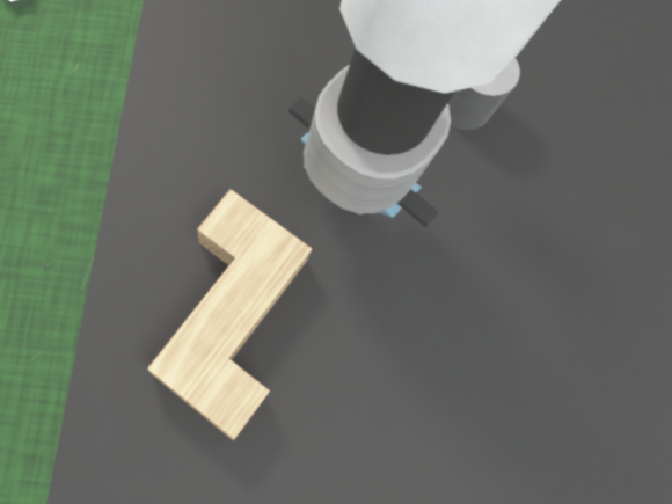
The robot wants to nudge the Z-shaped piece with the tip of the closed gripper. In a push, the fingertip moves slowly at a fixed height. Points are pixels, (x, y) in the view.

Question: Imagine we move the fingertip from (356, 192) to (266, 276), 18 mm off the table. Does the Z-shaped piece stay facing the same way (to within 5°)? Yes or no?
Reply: Yes
